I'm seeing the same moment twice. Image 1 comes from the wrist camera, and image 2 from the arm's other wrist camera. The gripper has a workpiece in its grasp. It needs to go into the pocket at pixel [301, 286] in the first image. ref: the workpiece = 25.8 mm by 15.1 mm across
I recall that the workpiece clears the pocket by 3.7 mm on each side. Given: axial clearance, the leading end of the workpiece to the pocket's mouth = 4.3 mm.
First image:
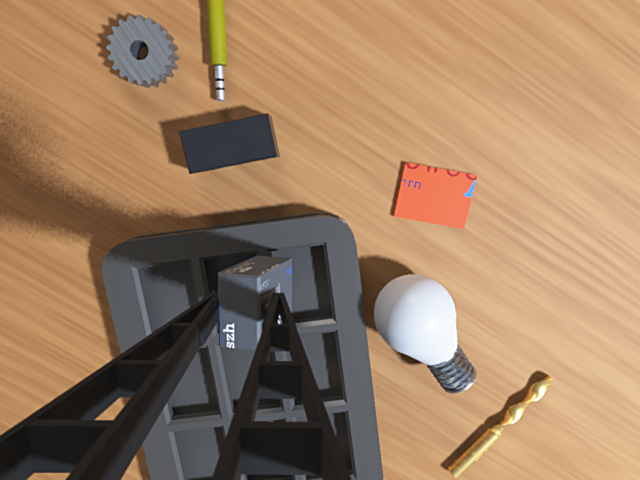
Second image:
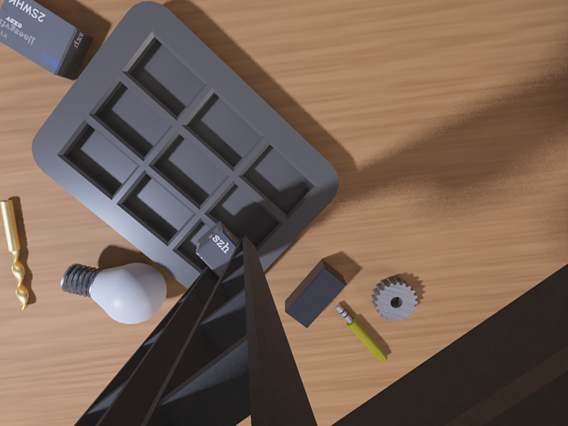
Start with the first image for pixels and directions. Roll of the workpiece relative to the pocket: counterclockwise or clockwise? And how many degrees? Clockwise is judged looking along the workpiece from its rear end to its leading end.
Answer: clockwise, 8°
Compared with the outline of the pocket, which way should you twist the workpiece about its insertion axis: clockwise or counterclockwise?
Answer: Twist it counterclockwise.
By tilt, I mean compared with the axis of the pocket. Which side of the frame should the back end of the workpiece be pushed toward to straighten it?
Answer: Right
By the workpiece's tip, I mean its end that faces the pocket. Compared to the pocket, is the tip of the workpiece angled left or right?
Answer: Right.
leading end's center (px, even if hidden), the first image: [275, 287]
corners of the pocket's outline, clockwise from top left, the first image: [269, 252], [322, 245], [332, 320], [281, 326]
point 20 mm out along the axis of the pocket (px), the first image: [299, 302]
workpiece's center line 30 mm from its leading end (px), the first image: [245, 307]
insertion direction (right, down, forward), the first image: [0.00, -0.19, 0.98]
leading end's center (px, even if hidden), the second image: [225, 246]
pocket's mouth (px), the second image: [210, 254]
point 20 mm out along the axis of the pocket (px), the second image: [202, 267]
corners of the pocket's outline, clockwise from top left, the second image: [201, 221], [245, 259], [220, 286], [175, 249]
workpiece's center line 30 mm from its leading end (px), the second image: [228, 259]
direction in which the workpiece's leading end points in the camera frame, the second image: [-0.22, -0.08, 0.97]
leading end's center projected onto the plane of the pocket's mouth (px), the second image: [226, 244]
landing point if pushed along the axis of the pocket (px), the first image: [276, 283]
